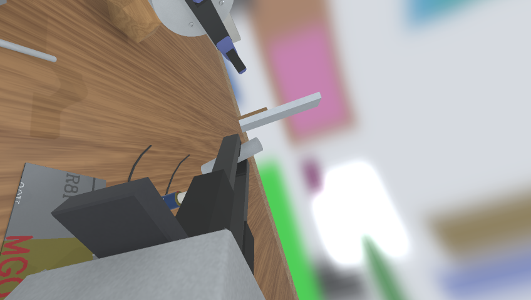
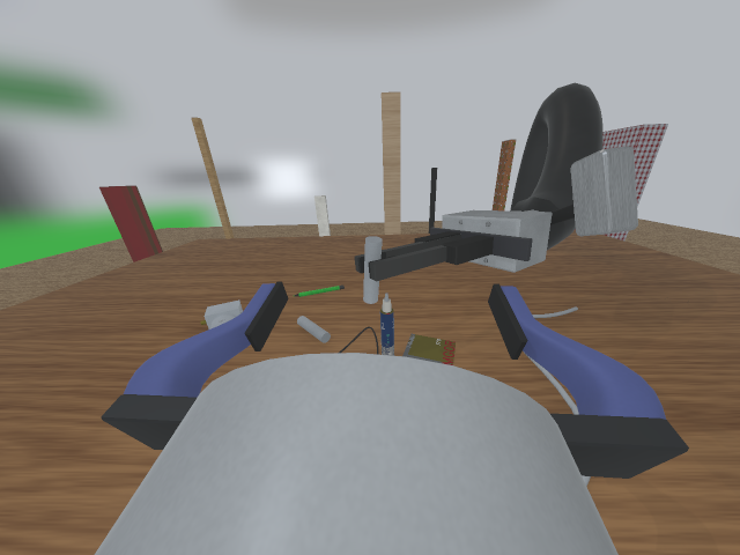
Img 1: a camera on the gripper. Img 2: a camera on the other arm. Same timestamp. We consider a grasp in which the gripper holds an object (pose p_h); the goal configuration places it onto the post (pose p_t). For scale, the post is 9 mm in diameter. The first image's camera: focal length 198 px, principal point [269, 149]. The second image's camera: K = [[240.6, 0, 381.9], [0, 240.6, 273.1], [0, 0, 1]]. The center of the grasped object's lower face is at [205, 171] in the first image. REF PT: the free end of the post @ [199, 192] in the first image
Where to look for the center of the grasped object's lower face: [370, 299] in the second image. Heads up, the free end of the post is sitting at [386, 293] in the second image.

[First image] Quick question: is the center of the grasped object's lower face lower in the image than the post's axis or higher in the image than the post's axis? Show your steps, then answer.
Leading end at [205, 171], post at [199, 192]
Gap along the axis ≈ 3.2 mm
Pushed straight on, it lands at [202, 172]
Its miss has a component of 17.8 px toward the top of the picture
Scale that way ≈ 1.13 px/mm
Offset = 17.8 / 1.13 = 15.8 mm
So: higher
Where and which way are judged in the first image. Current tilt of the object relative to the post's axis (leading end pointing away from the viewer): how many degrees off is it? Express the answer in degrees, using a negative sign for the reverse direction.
5
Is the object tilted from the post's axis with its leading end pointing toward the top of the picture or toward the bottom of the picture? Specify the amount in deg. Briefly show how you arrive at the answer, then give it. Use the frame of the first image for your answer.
Leading end at [205, 171]
50 mm back along its center line: [251, 147]
If it were straight, that would be at [255, 154]
The difference has a component of 7.8 px toward the top of the picture
At about 1.12 px/mm, that's 7.8 / 1.12 = 7.0 mm
Its back end leans asin(7.0 / 50) = 8° that way, so its leading end points toward the bottom of the picture
So: 8 degrees down
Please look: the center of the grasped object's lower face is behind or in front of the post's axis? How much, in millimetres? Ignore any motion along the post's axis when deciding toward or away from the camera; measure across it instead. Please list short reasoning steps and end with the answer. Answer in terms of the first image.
The first image: leading end at [205, 171], post at [199, 192]
The second image: leading end at [370, 299], post at [386, 293]
Let g be the gap along the axis, d the offset away from the first image's camera, and s the offset downward in the first image
s ≈ -15.9 mm
In the first image it looks 9.4 mm out along the axis: 0.89 g + 0.46 d + 0.02 s = 9.4
In the second image it looks -14.3 mm across the axis (right is positive): -1.0 d - 0.04 s = -14.3
Solving: g = 3.2 mm, d = 14.9 mm
So: 14.9 mm behind
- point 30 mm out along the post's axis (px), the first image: [232, 181]
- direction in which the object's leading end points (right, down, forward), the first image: [-0.88, 0.44, 0.19]
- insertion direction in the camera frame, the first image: [-0.94, 0.32, 0.10]
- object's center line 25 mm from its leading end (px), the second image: [371, 275]
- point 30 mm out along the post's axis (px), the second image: [385, 264]
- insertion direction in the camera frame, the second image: [0.03, 0.92, 0.39]
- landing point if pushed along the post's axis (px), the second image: [370, 302]
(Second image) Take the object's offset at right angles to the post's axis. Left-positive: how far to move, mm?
-14.8 mm
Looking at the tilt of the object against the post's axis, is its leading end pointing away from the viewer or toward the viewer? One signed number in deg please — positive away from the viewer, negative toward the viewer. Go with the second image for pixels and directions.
8
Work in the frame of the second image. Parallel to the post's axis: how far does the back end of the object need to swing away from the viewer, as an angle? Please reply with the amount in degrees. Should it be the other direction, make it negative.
8
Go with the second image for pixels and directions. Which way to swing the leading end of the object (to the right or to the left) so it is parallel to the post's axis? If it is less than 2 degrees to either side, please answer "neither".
right
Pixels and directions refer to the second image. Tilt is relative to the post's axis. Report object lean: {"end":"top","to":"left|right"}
{"end":"top","to":"right"}
